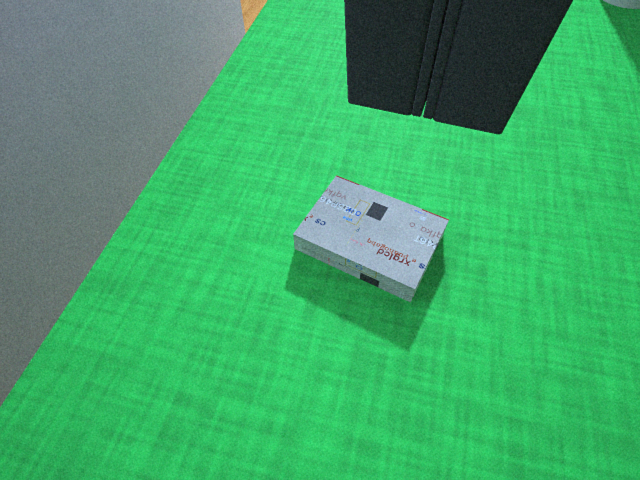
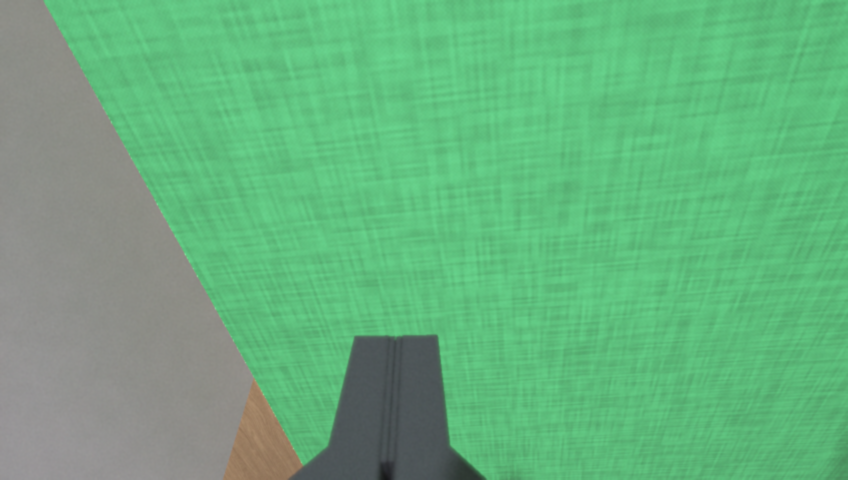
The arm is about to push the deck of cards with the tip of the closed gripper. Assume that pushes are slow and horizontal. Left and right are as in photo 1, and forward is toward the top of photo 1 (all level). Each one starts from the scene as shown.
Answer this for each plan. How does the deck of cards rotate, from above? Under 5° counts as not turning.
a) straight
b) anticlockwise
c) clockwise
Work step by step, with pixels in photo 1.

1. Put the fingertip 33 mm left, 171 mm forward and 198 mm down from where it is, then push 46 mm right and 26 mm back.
Center of mass: (370, 234)
Path: (297, 181) to (361, 208)
Looking along the push, its line passes 20 mm left of the center of mass.
Pushing on the left turns it clockwise.
Answer: c

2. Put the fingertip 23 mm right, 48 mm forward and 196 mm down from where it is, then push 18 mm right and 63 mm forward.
Center of mass: (370, 234)
Path: (390, 340) to (409, 247)
Looking along the push, its line passes 26 mm right of the center of mass.
Pushing on the right turns it counterclockwise.
Answer: b

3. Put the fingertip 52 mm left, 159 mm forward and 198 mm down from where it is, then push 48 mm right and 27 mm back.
Center of mass: (370, 234)
Path: (269, 194) to (337, 223)
The line of the push goes through the center of mass.
That leaves almost no lever to turn it.
Answer: a
